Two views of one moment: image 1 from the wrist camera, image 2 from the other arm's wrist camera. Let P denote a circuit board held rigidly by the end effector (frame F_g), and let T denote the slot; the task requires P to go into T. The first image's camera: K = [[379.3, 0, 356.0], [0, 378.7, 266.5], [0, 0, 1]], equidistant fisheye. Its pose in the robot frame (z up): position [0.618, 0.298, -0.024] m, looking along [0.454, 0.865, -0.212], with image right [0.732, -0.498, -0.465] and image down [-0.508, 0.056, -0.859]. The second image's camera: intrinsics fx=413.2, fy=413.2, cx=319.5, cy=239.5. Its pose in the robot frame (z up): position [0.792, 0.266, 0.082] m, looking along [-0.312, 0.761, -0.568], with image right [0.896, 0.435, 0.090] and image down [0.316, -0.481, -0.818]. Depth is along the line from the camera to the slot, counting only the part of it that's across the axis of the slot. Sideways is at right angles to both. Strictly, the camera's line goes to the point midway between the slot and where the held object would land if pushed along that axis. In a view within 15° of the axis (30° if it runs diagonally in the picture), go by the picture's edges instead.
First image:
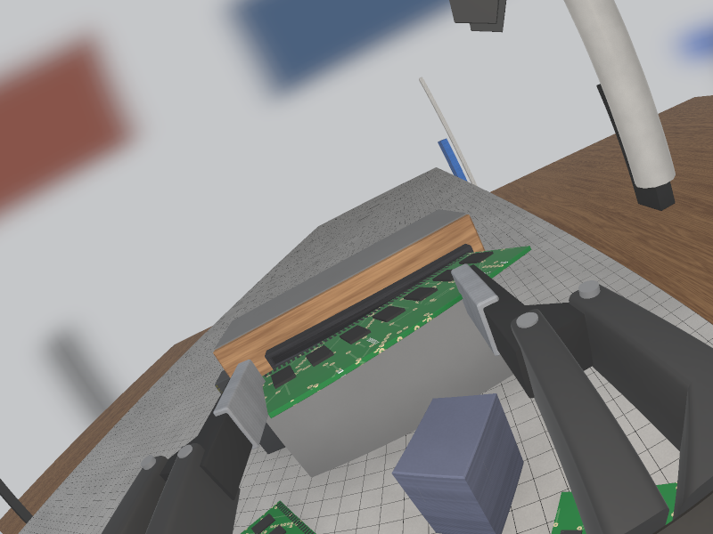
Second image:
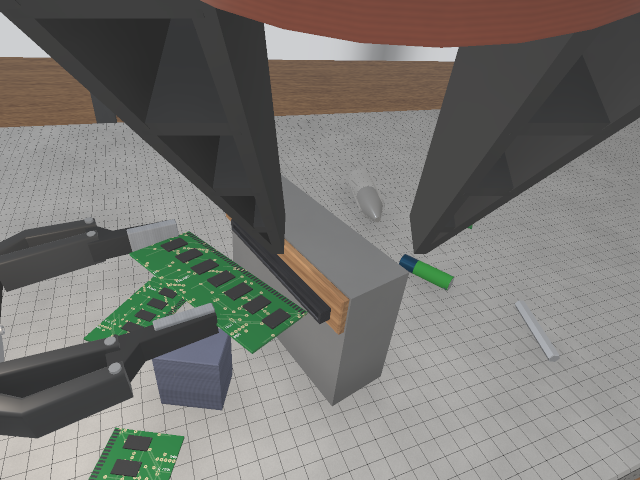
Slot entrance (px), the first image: (371, 310)
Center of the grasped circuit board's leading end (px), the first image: (373, 313)
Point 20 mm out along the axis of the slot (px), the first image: (378, 325)
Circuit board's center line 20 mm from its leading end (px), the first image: (392, 318)
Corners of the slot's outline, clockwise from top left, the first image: (272, 357), (467, 253), (470, 260), (277, 364)
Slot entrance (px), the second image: (269, 265)
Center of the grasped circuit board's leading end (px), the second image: (243, 268)
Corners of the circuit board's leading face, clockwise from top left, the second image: (192, 232), (304, 309), (303, 311), (191, 234)
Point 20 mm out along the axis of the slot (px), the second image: (240, 275)
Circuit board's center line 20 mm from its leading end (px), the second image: (216, 282)
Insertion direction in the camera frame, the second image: [0.80, -0.28, 0.53]
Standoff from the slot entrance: 18.5 mm
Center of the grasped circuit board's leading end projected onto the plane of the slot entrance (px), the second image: (270, 259)
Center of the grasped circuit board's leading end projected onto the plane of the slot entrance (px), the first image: (367, 300)
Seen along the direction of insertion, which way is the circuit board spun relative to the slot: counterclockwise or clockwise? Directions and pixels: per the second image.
It's spun clockwise.
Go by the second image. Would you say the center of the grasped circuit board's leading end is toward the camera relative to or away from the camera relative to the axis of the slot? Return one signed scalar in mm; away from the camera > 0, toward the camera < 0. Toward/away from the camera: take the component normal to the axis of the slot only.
-3.7
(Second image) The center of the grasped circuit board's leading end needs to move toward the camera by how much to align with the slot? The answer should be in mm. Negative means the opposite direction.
-3.7
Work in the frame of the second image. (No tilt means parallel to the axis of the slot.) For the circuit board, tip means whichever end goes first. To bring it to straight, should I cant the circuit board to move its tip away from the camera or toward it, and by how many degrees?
Tip toward the camera, 15°
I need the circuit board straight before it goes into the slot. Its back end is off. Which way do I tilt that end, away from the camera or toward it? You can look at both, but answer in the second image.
Away from the camera.
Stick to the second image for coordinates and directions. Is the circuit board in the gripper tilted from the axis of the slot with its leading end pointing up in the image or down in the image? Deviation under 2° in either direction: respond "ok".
Up
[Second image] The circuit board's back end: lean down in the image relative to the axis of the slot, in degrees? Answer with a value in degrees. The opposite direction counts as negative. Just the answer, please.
7
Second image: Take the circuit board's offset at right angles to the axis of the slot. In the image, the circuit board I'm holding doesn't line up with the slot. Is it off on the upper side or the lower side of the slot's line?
upper
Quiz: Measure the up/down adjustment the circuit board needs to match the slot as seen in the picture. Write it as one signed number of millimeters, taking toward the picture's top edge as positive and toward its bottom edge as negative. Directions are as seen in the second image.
-3.5 mm
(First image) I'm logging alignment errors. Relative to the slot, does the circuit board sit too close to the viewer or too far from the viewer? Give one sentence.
It sits too close to the viewer.
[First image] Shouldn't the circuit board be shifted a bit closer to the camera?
No
